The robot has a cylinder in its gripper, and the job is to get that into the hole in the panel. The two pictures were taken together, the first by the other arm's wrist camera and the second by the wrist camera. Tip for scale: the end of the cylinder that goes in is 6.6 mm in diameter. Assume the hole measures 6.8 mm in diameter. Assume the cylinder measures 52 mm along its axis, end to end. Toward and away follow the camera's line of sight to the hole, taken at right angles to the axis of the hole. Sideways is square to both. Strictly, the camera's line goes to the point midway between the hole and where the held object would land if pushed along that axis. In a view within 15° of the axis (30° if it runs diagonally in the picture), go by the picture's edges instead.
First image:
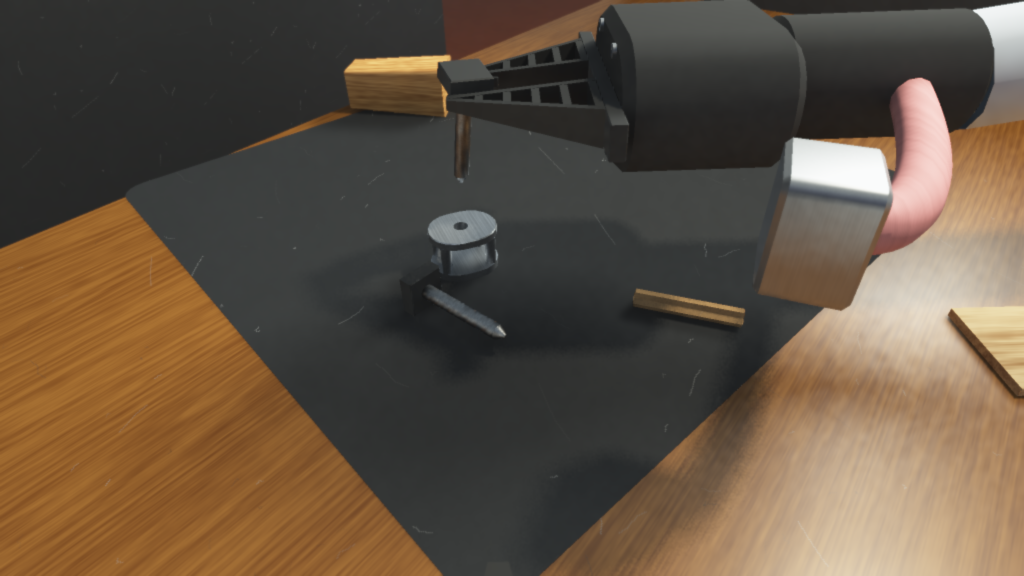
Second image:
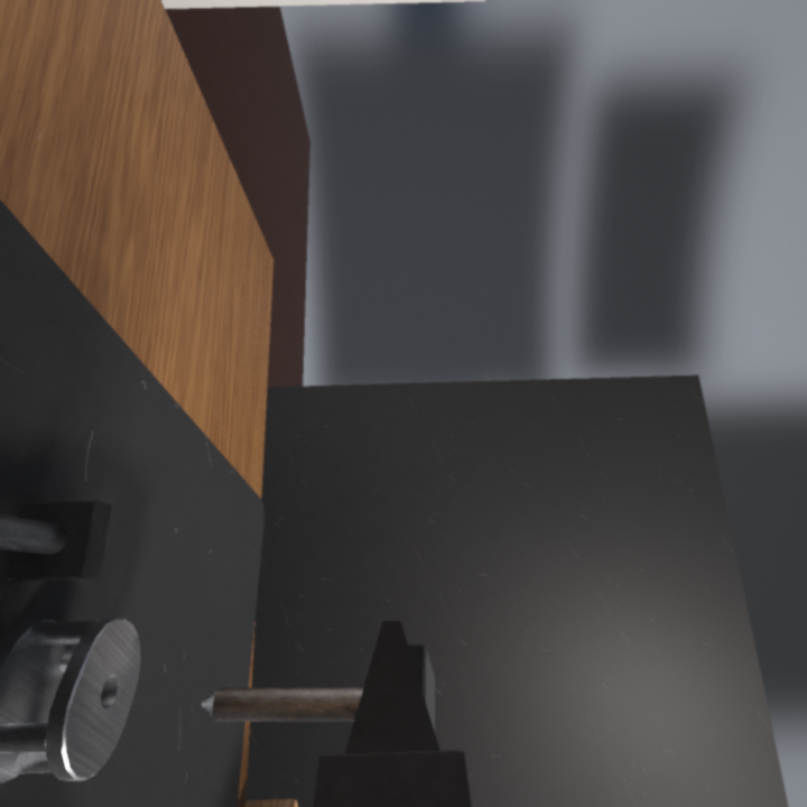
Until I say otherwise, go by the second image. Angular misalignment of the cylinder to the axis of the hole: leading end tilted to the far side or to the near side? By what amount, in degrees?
Far side, 9°

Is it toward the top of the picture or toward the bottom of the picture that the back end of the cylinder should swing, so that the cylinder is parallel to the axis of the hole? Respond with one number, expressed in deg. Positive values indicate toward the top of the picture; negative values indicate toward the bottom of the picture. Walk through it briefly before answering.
Leading end at (203, 704)
50 mm back along its center line: (422, 703)
If it were straight, that would be at (423, 697)
The difference has a component of 4.8 px toward the bottom of the picture
At about 5.21 px/mm, that's 4.8 / 5.21 = 0.9 mm
Its back end leans asin(0.9 / 50) = 1° that way, so its leading end points toward the top of the picture
So: 1
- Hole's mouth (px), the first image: (460, 226)
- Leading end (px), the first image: (460, 181)
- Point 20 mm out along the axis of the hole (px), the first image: (457, 187)
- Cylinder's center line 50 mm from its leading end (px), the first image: (465, 73)
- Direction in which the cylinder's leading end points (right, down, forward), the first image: [-0.09, 0.71, 0.70]
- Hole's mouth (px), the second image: (109, 691)
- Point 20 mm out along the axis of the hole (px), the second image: (197, 688)
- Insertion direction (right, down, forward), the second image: [-1.00, 0.03, 0.00]
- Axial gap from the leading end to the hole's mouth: 21.3 mm
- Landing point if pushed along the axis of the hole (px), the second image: (109, 707)
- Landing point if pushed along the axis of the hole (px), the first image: (464, 222)

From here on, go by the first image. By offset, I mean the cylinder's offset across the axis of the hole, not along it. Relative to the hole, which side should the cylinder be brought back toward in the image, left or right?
Left

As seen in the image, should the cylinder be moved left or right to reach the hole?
Left
